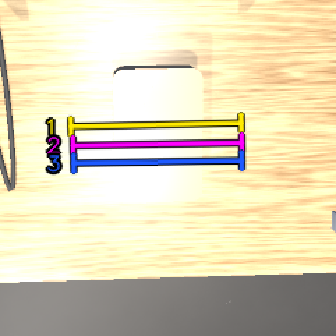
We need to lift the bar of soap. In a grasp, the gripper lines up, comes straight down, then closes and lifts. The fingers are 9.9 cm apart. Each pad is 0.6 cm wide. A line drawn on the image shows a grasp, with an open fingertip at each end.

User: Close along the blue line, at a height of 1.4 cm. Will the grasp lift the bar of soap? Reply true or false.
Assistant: true
